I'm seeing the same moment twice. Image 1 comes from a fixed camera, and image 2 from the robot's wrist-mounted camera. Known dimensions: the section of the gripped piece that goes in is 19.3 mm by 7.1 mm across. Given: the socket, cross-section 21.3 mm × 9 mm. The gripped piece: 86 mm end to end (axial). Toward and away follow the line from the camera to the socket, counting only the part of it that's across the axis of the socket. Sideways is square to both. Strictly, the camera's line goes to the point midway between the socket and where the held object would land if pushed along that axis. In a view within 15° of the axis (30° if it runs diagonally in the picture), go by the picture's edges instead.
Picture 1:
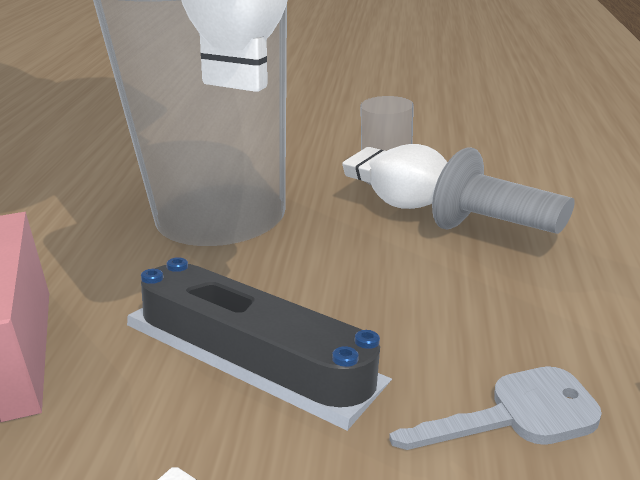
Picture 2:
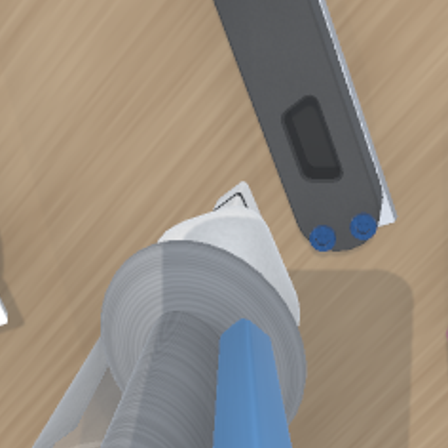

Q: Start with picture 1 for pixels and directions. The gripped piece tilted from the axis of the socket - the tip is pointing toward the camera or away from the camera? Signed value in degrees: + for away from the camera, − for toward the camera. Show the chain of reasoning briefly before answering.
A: If it were straight, the gripped piece would be seen about 79° from end-on
It's seen about 79° from end-on
Its tail end leans 79 - 79 = 0°
So: 0

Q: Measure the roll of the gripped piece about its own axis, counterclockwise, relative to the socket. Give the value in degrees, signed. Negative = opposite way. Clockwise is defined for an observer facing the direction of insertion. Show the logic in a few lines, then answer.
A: Across its tip, its midline runs from (212, 81) to (264, 89)
Matched to the socket, that would run from (212, 81) to (263, 89)
So it's rolled about 1° counterclockwise
So: 1
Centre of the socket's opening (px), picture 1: (222, 295)
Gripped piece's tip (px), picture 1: (237, 85)
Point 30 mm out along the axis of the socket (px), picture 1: (221, 201)
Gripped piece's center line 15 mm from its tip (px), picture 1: (235, 26)
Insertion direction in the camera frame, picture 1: [-0.04, 0.92, 0.40]
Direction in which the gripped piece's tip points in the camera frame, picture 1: [-0.01, 0.92, 0.39]
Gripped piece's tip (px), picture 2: (248, 230)
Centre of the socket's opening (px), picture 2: (310, 142)
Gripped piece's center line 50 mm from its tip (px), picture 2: (198, 363)
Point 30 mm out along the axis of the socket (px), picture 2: (294, 183)
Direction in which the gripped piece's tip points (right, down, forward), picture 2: [0.16, -0.46, 0.87]
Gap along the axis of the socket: 62.5 mm
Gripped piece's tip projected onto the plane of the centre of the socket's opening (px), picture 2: (292, 136)
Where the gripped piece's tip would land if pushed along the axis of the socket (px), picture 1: (238, 294)
